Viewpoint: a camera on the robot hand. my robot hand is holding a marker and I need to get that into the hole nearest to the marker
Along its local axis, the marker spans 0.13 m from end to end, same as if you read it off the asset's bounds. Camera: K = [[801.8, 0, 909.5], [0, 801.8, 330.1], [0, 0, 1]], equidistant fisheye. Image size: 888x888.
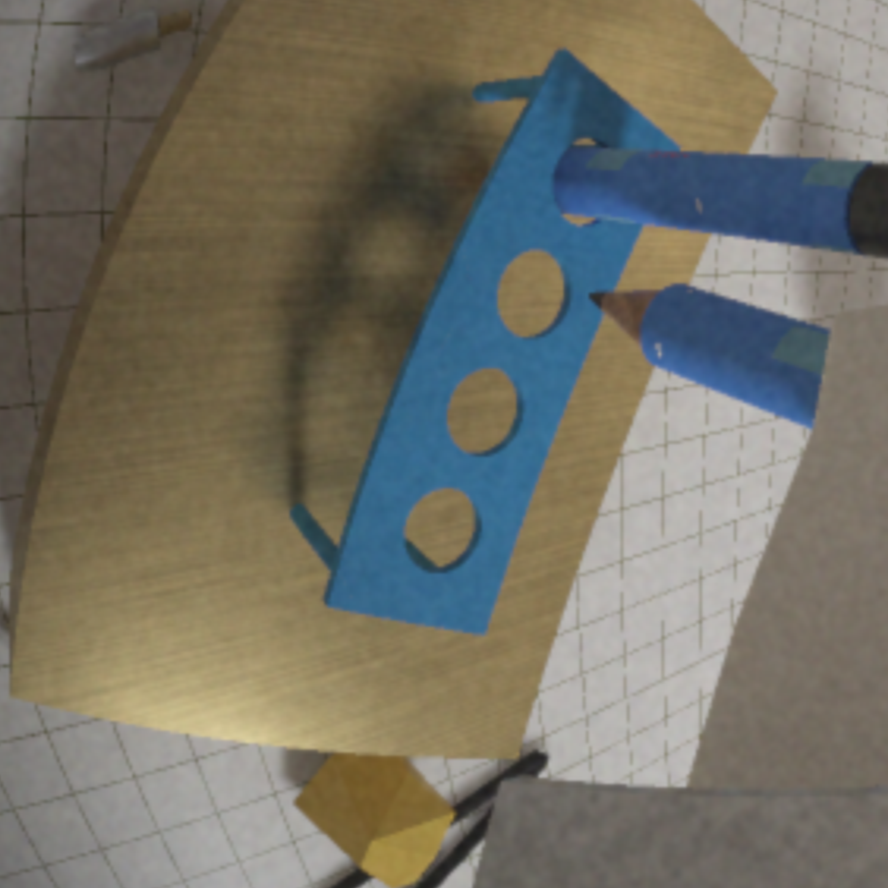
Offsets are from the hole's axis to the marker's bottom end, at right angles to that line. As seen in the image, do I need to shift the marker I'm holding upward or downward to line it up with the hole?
downward
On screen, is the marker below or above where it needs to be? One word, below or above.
above
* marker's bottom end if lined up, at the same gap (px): [598, 312]
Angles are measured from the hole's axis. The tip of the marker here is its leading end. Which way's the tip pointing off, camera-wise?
Toward the camera.
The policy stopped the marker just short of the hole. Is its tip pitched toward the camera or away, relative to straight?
Its tip is pitched toward the camera.
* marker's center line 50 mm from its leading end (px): [799, 371]
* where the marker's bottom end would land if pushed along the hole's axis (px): [528, 280]
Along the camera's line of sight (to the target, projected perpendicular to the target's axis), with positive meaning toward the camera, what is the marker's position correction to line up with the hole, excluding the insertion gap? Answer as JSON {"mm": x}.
{"mm": -2.7}
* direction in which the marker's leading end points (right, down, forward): [-0.86, -0.25, 0.45]
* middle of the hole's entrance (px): [535, 294]
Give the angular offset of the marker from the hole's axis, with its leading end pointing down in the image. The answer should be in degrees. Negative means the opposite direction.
-4
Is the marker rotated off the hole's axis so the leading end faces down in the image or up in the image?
up
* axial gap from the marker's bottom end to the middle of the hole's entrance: 23.2 mm
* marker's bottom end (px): [591, 296]
